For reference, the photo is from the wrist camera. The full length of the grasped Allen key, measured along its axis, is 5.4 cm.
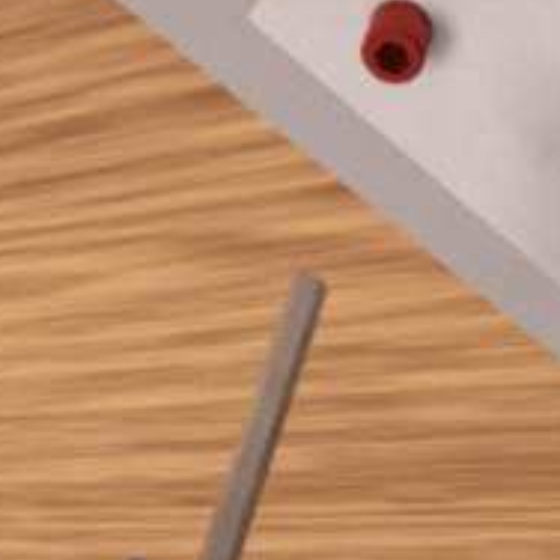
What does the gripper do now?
Swing the grasped Allen key's rear end 16.0° towards the camera, pivoting on its tip. Move the grasped Allen key 0.8 mm right and 1.9 mm towards the camera. Then slide it straight in.
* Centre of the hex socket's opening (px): [392, 58]
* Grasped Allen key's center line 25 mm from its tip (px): [230, 524]
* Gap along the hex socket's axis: 29.1 mm
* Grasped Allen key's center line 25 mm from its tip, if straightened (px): [240, 497]
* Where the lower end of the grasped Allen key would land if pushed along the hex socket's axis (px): [379, 70]
